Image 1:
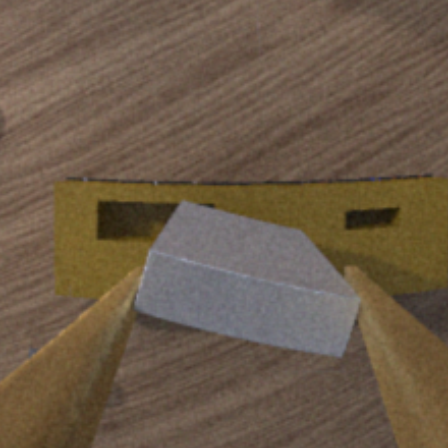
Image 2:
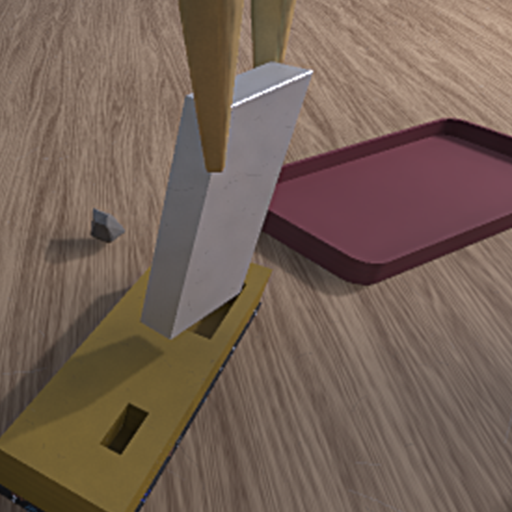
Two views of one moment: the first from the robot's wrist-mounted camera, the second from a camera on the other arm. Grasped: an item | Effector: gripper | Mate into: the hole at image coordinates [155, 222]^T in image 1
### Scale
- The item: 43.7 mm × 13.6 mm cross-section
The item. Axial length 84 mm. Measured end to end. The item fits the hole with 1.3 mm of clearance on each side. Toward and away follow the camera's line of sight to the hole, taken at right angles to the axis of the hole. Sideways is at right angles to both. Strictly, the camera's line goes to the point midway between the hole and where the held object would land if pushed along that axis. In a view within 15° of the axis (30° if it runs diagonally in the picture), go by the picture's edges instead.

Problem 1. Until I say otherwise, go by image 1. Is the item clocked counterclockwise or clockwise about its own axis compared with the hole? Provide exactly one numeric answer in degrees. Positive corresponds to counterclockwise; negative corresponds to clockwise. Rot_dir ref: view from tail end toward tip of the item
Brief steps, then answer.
Across its tip, its midline runs from (177, 218) to (296, 248)
Matched to the hole, that would run from (175, 233) to (299, 232)
So it's rolled about 15° clockwise
Answer: -15
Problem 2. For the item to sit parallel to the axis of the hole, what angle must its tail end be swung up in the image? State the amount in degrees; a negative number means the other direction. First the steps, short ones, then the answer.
Tip at (237, 234)
50 mm back along its center line: (242, 268)
If it were straight, that would be at (242, 262)
The difference has a component of 6.0 px down in the image
At about 3.65 px/mm, that's 6.0 / 3.65 = 1.6 mm
Its tail end leans asin(1.6 / 50) = 2° that way, so its tip points up in the image
Answer: 2
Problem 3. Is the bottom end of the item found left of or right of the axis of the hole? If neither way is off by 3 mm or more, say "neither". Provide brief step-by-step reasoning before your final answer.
Tip at (237, 234), hole at (155, 222)
Gap along the axis ≈ 18.1 mm
Pushed straight in, it lands at (235, 227)
Its miss has a component of 80.8 px right
Scale that way ≈ 2.59 px/mm
Offset = 80.8 / 2.59 = 31.2 mm
Answer: Right
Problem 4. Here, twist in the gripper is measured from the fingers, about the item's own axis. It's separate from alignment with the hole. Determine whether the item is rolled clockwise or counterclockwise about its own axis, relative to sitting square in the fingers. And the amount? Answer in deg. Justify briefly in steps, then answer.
Across its tip, its midline runs from (177, 218) to (296, 248)
Square in the fingers, that would run from (175, 233) to (299, 232)
So it's rolled about 15° clockwise
Answer: 15° clockwise
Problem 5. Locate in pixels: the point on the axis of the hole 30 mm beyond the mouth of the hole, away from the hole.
(144, 234)
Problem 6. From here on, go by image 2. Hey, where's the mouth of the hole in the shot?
(211, 303)
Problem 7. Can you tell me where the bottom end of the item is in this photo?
(191, 307)
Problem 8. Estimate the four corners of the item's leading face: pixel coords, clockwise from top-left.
(140, 322), (210, 277), (240, 292), (170, 340)
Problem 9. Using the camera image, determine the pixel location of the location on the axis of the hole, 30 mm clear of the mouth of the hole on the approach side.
(230, 245)
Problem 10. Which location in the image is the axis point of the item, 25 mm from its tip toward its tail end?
(205, 252)
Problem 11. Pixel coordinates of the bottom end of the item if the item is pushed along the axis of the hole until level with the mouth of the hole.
(180, 341)
